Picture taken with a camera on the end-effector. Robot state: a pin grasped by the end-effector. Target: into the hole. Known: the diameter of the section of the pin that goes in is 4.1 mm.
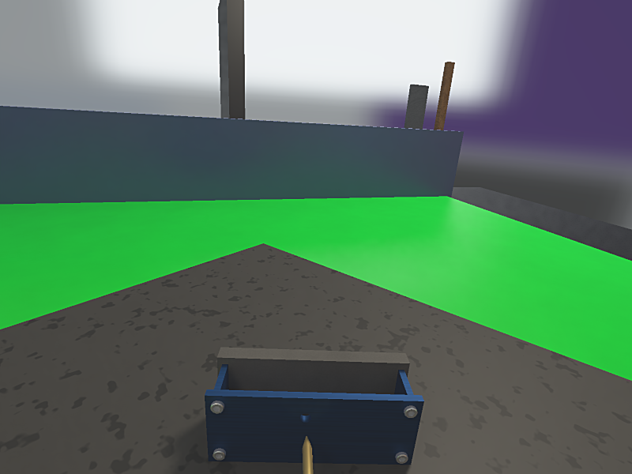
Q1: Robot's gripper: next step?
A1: Tilt the pin's back end 3.0° to the far side, pivoting on its tip. Move the pin 5.3 mm to the near side. Then push it straight in.
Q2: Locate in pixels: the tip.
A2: [306, 436]
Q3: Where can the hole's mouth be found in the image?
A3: [305, 417]
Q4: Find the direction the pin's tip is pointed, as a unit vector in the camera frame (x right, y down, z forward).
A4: [-0.06, -0.28, 0.96]
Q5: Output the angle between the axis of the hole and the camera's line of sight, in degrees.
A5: 47.1°
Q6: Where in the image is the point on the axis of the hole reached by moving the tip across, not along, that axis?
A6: [305, 427]
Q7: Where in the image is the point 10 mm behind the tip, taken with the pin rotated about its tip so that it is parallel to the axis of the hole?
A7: [306, 457]
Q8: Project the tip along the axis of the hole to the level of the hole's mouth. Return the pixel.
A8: [306, 426]
